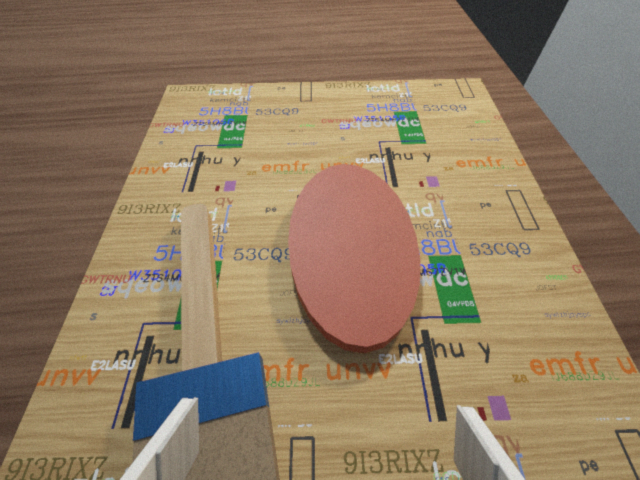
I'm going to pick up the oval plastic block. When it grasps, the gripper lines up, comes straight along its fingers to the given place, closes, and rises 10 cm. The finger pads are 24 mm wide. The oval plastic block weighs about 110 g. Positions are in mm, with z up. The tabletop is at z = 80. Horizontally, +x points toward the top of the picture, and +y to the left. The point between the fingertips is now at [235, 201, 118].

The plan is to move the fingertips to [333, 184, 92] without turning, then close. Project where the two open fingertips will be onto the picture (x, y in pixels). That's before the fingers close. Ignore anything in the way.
[269, 254] and [431, 257]

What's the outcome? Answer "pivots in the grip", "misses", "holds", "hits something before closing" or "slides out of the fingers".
holds
